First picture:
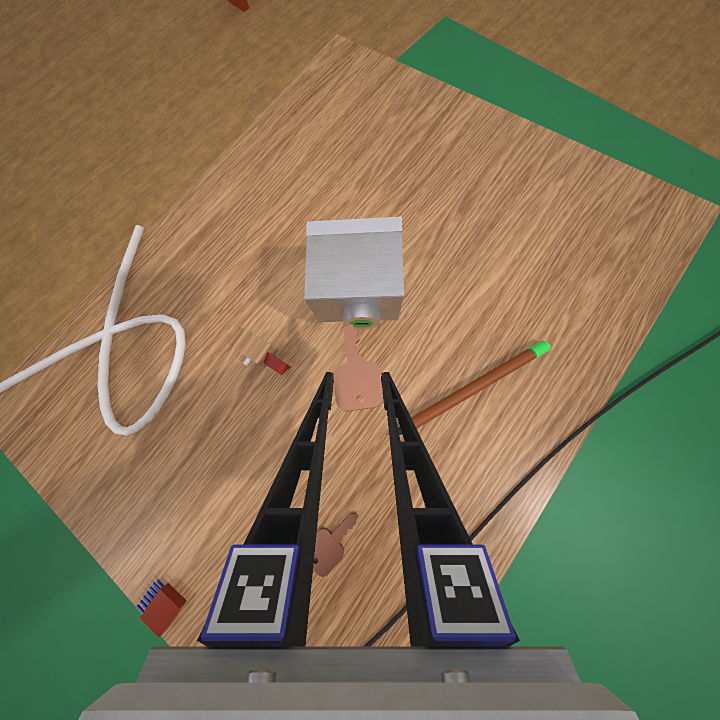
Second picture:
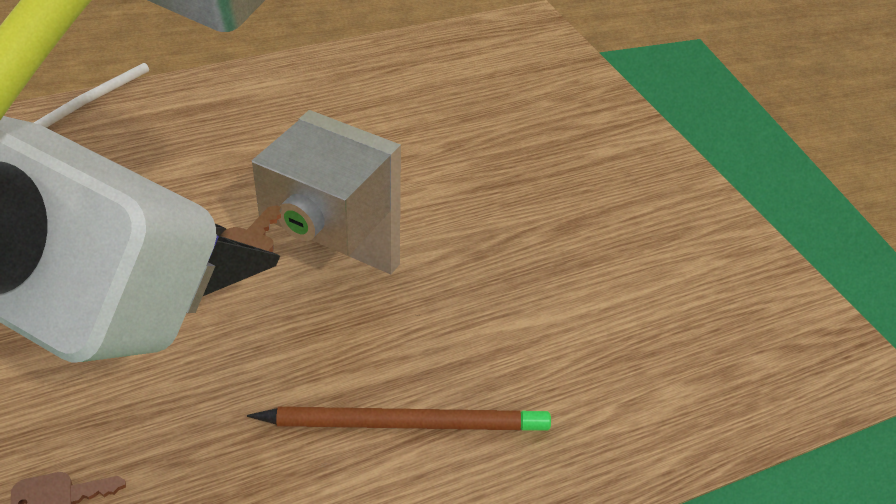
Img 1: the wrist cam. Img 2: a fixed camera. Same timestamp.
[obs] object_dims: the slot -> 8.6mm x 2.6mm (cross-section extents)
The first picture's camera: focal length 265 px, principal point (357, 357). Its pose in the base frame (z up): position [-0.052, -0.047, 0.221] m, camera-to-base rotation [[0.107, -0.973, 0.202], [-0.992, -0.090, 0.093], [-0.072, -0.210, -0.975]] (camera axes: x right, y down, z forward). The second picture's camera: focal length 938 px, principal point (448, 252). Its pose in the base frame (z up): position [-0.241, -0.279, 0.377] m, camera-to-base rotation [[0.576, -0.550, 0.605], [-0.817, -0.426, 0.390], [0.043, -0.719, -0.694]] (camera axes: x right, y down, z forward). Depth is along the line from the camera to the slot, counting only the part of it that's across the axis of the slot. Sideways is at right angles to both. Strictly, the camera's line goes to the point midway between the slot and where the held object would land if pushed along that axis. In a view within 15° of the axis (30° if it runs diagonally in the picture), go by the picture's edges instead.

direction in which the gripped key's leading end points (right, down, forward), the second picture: [0.36, -0.57, 0.74]
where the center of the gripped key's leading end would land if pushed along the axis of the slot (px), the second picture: (284, 202)
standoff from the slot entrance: 5 mm
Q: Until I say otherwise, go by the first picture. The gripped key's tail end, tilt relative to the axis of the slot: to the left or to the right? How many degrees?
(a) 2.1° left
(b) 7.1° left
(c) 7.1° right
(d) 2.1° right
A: c
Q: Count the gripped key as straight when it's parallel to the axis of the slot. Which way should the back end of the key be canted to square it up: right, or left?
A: It should be canted left.
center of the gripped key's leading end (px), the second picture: (279, 208)
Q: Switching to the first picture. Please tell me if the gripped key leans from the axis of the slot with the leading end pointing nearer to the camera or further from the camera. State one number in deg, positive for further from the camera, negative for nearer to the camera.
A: 5.6
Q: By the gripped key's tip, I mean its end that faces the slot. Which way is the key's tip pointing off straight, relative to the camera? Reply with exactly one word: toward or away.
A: away
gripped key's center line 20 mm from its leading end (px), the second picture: (257, 231)
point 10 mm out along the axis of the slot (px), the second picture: (283, 234)
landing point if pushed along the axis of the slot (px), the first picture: (350, 318)
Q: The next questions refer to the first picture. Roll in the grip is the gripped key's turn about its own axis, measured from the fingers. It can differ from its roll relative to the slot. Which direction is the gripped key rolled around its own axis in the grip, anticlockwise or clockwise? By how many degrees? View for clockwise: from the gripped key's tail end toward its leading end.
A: 4.9° anticlockwise
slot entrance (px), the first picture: (361, 323)
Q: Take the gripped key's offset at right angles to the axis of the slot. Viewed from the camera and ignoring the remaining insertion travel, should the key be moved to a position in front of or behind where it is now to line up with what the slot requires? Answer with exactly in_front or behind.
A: behind
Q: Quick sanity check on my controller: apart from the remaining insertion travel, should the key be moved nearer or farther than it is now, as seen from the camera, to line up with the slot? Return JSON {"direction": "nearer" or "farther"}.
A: {"direction": "farther"}
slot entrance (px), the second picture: (296, 222)
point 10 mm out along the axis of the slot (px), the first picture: (361, 339)
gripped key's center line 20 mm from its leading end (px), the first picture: (354, 358)
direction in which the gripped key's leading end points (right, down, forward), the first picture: [-0.12, -0.95, 0.30]
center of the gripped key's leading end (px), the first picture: (350, 325)
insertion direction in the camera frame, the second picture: [0.48, -0.59, 0.64]
